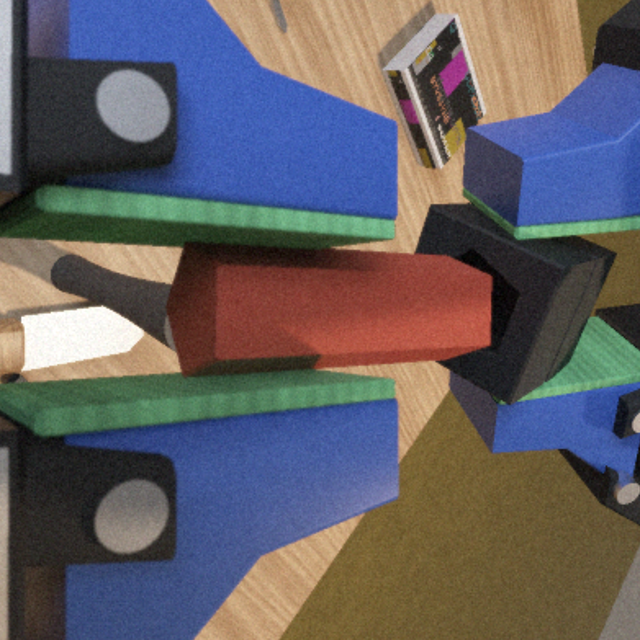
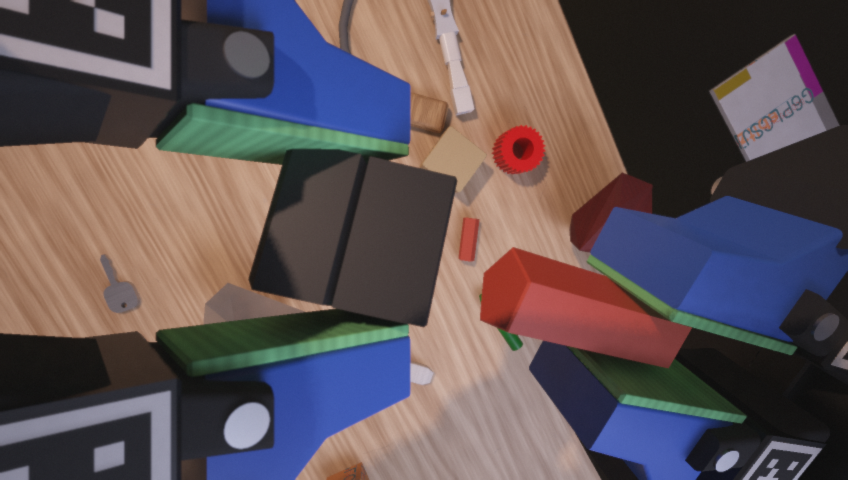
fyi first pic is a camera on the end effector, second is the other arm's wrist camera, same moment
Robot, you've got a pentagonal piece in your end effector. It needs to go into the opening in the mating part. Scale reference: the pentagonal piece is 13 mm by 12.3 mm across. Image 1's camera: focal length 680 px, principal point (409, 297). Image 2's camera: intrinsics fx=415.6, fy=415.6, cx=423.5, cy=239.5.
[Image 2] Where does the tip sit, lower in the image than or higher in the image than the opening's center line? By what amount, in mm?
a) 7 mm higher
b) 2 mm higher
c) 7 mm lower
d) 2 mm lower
d

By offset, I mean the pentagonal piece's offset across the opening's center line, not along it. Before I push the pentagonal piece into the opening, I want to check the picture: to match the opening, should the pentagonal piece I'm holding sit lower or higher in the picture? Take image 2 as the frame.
higher

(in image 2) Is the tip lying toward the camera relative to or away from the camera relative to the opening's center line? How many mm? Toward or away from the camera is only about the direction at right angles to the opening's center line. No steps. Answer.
toward, 4 mm

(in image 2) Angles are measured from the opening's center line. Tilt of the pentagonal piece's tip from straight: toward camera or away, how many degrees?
Toward, 19°

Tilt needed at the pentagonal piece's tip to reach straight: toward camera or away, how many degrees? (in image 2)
Away, 19°

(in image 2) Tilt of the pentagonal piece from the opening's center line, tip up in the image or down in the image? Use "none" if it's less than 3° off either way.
none

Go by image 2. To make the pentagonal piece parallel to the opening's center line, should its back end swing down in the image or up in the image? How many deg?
up, 2°

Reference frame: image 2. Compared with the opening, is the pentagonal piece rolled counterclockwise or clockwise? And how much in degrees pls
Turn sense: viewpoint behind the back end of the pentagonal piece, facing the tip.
counterclockwise, 25°
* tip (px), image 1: (459, 308)
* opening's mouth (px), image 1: (468, 304)
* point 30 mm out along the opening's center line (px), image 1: (330, 346)
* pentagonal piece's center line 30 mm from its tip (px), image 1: (229, 309)
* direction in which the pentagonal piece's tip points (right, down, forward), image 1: [0.76, 0.01, 0.64]
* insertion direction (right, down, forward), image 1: [0.54, -0.14, 0.83]
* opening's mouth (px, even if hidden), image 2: (434, 260)
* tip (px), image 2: (500, 289)
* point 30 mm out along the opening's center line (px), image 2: (614, 300)
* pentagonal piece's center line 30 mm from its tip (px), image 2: (641, 327)
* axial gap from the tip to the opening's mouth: 10 mm
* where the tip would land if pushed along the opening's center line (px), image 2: (433, 274)
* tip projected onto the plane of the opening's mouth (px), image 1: (496, 297)

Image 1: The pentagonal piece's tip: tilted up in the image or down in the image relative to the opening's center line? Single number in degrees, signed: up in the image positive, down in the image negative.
-12
